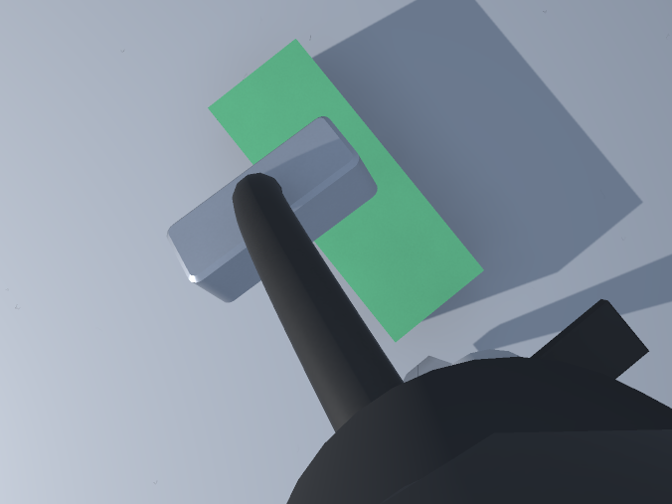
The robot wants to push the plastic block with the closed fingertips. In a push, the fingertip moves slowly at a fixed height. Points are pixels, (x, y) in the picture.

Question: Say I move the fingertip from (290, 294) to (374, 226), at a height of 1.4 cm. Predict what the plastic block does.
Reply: It slides, and turns counterclockwise by about 25° (seen from above).
